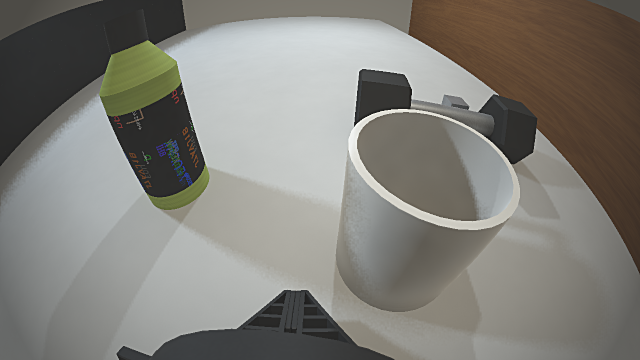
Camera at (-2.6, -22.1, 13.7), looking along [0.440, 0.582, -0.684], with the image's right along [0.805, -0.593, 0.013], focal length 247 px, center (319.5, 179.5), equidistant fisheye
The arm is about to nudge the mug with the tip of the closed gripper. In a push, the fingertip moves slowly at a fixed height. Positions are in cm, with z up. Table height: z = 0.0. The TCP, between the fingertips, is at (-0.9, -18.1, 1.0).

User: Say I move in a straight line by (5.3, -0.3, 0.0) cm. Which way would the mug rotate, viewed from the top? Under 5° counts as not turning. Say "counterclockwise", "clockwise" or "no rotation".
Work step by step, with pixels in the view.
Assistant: The push goes from (296, 303) to (374, 254).
In the view, it goes mostly right.
The center of mass is at (415, 216). Projected to the push's height, it's at (403, 240).
The push's line passes through the center of mass.
Pushing right, through the center of mass, slides it with almost no turn.
Answer: no rotation
